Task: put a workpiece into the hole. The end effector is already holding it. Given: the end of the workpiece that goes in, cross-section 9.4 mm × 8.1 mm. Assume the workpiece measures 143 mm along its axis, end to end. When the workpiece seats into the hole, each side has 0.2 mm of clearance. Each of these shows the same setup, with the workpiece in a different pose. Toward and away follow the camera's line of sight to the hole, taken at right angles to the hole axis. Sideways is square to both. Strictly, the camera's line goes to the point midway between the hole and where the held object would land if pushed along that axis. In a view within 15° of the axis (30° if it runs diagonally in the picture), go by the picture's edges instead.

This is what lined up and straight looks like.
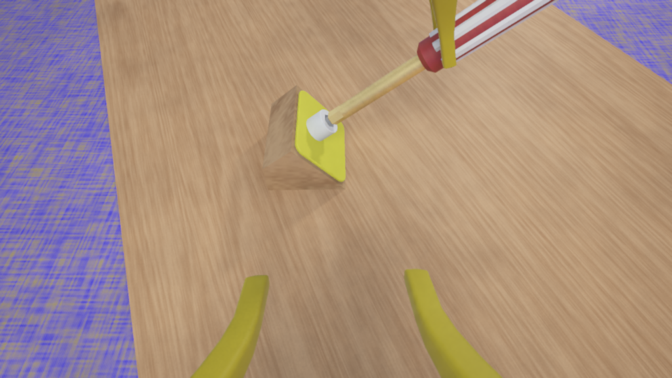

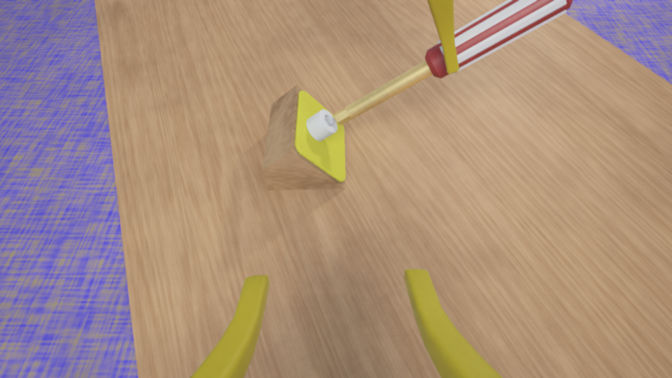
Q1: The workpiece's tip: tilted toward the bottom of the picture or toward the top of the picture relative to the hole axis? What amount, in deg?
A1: Up, 3°

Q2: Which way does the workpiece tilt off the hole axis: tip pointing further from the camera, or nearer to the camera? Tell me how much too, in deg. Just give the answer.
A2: Nearer, 7°

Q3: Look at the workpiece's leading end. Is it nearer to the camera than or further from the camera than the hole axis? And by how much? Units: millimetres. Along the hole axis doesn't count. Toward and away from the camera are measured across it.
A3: Further, 9 mm
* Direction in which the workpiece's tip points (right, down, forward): [-0.82, 0.39, 0.42]

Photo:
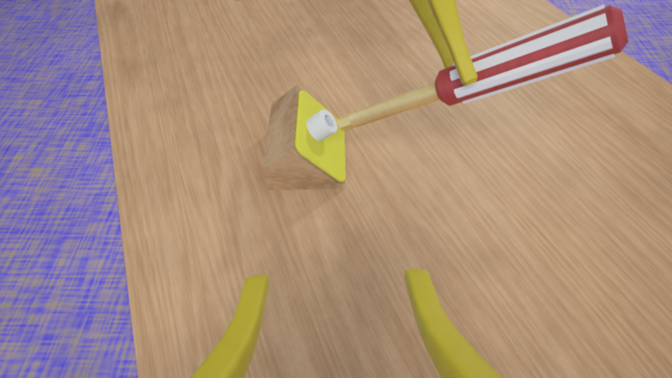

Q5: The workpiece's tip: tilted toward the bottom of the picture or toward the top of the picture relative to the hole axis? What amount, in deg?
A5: Up, 10°

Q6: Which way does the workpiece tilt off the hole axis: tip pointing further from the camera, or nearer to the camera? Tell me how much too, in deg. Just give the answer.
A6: Further, 11°

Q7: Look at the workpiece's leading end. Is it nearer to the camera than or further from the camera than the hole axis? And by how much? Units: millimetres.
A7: Nearer, 4 mm
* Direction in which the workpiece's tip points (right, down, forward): [-0.75, 0.16, 0.64]

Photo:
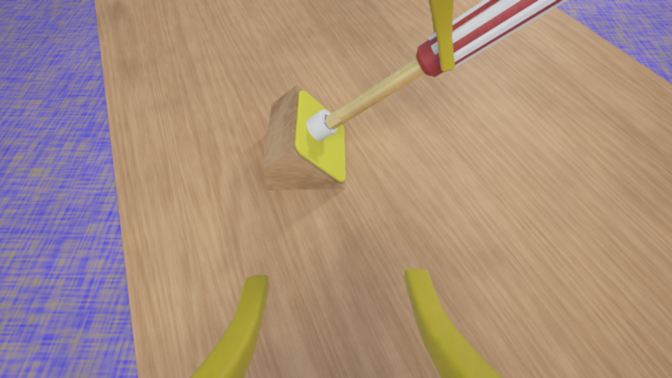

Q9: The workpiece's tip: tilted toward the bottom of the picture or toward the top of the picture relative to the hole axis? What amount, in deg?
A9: 0°

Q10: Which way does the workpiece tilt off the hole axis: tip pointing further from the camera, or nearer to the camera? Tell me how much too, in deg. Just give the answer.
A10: 0°

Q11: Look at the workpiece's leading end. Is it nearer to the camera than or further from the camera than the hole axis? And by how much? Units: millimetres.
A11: Nearer, 5 mm
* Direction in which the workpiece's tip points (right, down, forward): [-0.76, 0.38, 0.53]

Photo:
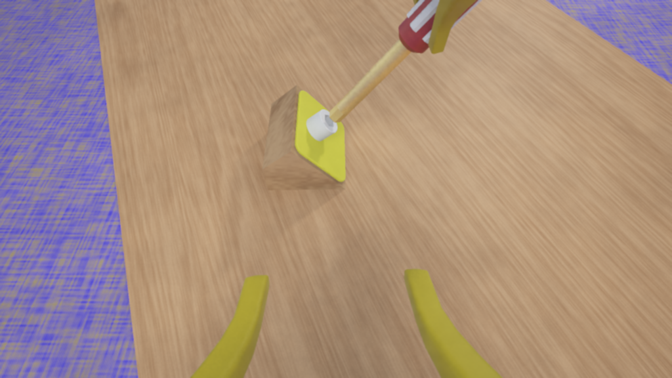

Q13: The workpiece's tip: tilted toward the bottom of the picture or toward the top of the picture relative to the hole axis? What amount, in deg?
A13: Down, 10°

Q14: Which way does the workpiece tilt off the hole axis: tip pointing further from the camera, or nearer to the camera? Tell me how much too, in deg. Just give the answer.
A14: Further, 10°

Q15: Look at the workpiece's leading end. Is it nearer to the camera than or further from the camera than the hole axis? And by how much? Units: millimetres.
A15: 0 mm
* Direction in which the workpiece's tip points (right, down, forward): [-0.58, 0.45, 0.68]

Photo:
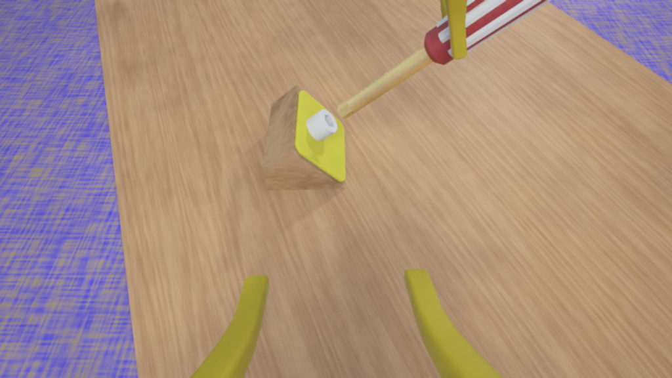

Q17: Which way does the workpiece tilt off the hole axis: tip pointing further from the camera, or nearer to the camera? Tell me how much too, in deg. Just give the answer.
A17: Further, 9°

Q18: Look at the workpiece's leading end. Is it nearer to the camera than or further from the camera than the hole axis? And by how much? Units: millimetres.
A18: 0 mm
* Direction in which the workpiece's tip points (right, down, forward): [-0.68, 0.34, 0.65]

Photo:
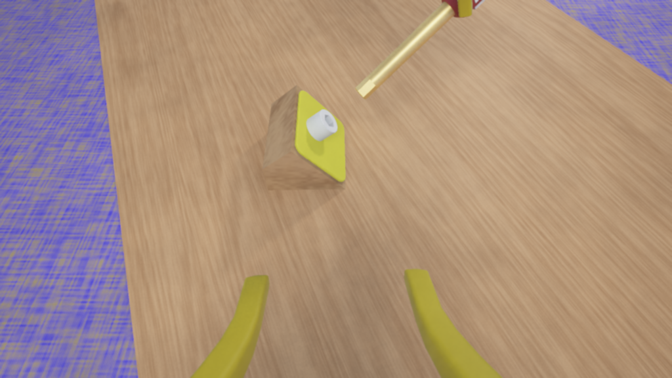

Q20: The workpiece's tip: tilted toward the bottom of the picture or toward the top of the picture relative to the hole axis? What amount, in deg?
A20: Down, 11°

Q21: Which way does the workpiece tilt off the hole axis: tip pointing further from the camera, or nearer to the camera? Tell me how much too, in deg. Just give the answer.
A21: Nearer, 18°

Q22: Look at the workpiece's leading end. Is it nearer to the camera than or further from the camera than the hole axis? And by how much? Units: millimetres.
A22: Nearer, 3 mm
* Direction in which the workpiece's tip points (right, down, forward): [-0.72, 0.64, 0.26]

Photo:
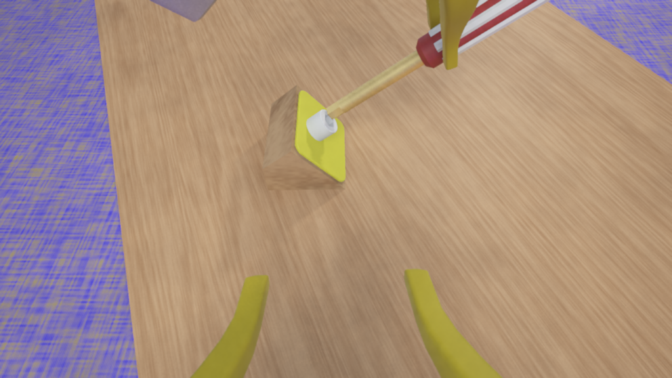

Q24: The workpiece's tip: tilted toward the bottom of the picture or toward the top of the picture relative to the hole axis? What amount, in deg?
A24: Up, 1°

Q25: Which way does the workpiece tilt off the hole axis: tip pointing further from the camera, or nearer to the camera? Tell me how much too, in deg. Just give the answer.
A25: Nearer, 3°

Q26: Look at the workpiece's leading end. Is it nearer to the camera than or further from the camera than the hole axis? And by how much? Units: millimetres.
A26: Further, 4 mm
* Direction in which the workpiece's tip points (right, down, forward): [-0.79, 0.39, 0.48]
